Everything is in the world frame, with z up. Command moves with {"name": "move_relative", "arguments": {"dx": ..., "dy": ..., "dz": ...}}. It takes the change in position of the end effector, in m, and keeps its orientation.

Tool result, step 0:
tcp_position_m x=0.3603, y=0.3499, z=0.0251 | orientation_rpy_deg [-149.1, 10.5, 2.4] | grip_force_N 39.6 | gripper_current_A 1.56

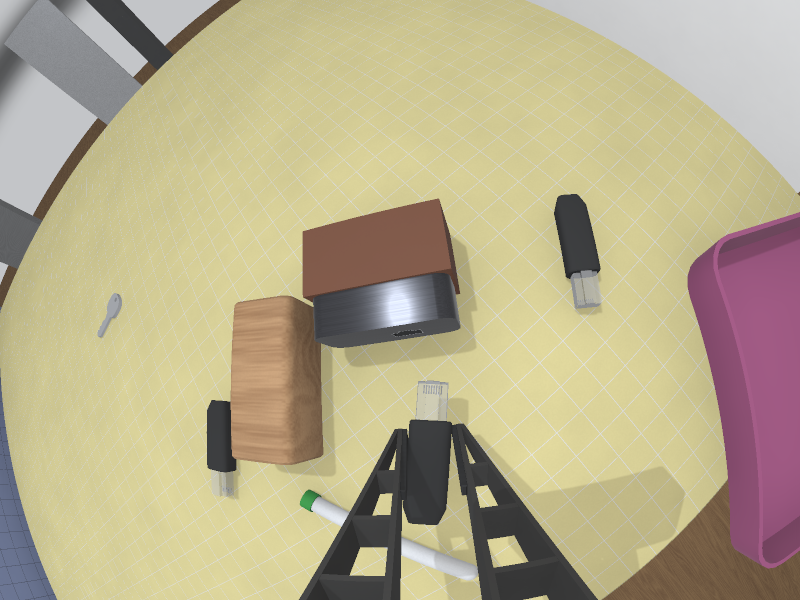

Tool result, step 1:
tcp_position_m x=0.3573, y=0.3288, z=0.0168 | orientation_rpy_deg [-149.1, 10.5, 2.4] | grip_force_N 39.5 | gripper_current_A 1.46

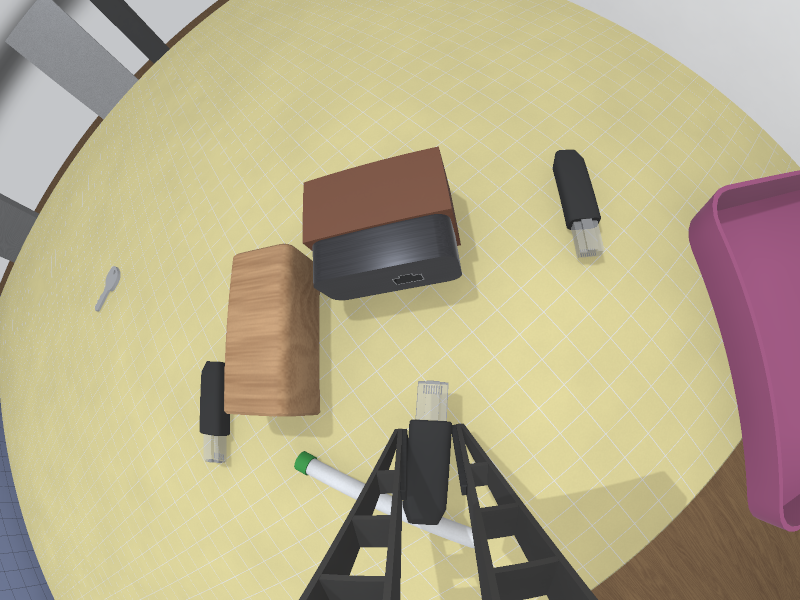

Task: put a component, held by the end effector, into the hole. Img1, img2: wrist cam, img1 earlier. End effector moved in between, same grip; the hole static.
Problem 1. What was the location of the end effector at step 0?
x=0.3603, y=0.3499, z=0.0251
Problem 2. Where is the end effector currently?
x=0.3573, y=0.3288, z=0.0168
